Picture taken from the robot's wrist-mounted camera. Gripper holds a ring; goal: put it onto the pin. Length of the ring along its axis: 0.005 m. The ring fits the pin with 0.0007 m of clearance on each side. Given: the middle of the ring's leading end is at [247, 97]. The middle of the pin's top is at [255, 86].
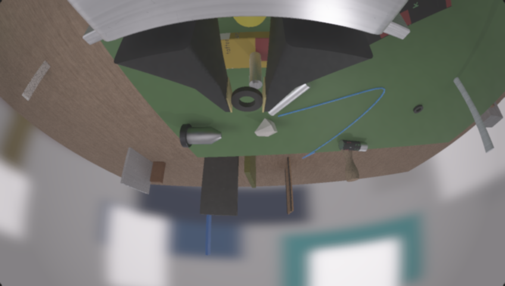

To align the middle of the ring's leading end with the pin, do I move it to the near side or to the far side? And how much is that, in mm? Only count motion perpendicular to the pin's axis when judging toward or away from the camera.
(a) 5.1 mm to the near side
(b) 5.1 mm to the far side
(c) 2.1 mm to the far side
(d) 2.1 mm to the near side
b
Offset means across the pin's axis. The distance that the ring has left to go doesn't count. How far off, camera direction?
5.1 mm too close to the camera.
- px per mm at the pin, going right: 1.3
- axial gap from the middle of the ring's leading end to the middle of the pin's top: 16.5 mm
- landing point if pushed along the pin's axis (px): [247, 81]
